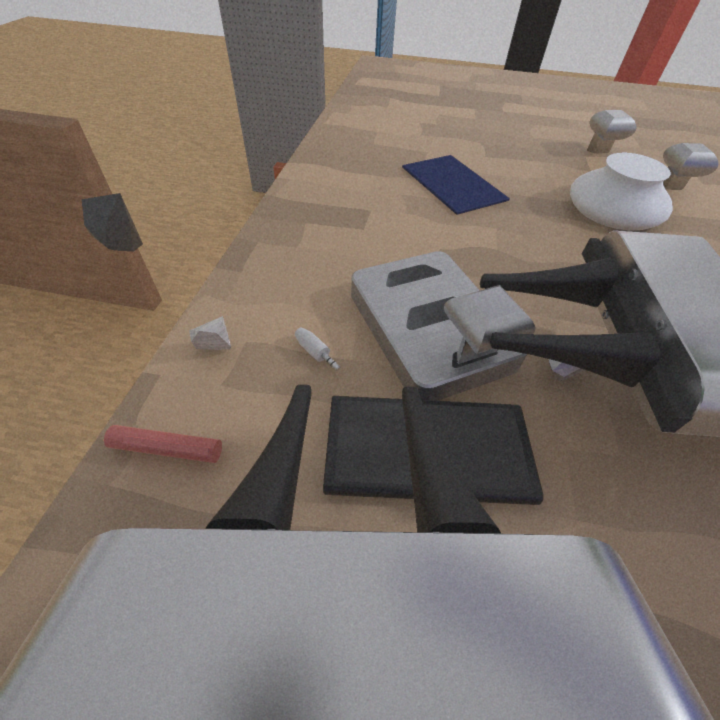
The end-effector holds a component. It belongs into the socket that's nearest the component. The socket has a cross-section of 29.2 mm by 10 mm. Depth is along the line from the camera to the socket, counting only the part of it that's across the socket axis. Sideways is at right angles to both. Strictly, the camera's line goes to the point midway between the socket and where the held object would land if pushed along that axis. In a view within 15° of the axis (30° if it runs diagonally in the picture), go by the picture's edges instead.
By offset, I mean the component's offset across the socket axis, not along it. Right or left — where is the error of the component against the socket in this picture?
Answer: Right

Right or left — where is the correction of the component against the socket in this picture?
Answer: Left

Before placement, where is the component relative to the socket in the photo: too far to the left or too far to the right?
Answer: It's too far to the right.
